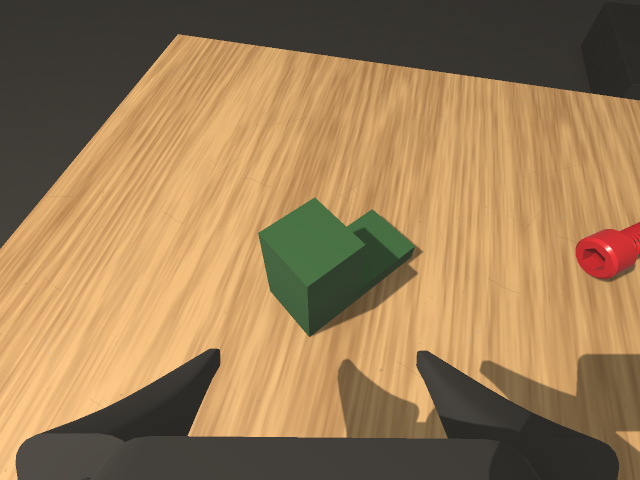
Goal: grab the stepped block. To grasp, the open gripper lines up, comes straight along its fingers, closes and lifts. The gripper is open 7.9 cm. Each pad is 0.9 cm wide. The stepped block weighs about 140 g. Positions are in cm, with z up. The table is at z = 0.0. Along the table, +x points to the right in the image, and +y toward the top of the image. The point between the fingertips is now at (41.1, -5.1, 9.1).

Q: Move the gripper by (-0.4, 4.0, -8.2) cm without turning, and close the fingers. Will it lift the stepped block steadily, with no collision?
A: No

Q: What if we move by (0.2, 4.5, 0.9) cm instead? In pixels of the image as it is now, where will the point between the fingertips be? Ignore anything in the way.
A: (323, 252)

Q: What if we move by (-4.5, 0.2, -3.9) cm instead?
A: (224, 380)

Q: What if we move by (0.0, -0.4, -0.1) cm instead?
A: (318, 369)

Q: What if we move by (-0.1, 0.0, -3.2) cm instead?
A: (315, 380)

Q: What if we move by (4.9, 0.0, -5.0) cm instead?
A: (415, 390)

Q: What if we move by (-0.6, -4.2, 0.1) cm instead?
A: (300, 477)

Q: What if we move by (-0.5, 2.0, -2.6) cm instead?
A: (307, 334)

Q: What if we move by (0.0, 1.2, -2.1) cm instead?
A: (318, 348)
